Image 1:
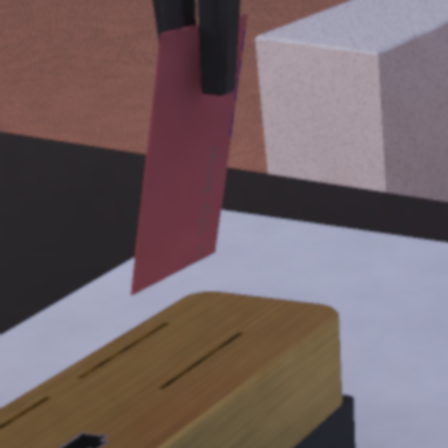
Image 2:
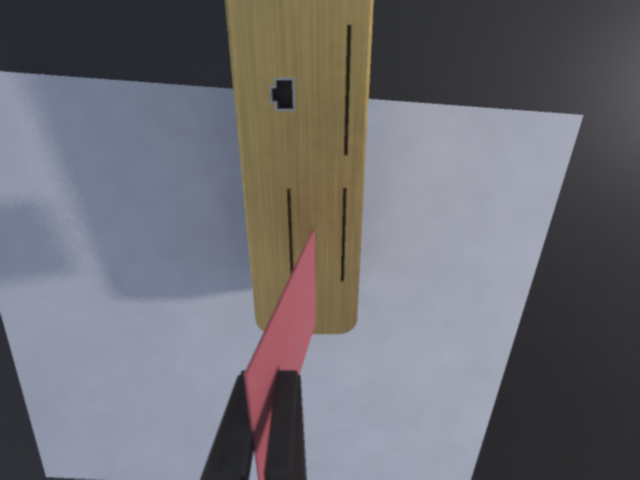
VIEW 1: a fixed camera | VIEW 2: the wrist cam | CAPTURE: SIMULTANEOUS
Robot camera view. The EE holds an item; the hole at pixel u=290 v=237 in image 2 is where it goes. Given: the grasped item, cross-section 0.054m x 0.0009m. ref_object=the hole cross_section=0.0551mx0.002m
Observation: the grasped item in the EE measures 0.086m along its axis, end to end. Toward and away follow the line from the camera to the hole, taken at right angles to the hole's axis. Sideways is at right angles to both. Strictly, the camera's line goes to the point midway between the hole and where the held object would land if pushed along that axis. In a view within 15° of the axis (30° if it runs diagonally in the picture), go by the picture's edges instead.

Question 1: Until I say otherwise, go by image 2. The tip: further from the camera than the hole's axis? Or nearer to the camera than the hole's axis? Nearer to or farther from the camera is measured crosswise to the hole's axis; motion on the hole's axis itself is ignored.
Further
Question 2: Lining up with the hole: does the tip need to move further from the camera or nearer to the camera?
Nearer
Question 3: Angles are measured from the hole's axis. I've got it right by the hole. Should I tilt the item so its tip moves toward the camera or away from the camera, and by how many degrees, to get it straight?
Tip away from the camera, 3°
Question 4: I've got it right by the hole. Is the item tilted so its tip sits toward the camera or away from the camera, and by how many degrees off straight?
Tip toward the camera, 3°
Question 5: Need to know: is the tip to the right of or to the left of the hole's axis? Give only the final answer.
Right
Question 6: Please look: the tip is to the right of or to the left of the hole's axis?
Right
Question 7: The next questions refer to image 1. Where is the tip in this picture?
(174, 273)
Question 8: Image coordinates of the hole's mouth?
(203, 359)
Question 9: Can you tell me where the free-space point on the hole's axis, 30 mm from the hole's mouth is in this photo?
(196, 274)
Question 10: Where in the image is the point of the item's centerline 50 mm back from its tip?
(192, 131)
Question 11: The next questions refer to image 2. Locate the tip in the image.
(314, 278)
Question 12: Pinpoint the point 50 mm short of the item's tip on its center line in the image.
(287, 352)
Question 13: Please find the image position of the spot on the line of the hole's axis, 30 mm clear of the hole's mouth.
(286, 266)
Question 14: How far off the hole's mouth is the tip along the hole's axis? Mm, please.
26 mm
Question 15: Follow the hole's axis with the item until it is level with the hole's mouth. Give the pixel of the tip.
(315, 252)
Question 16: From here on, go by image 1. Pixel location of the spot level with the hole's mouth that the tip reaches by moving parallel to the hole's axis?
(180, 345)
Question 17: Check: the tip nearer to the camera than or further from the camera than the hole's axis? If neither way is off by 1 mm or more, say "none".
Further
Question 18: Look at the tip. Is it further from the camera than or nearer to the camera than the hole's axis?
Further
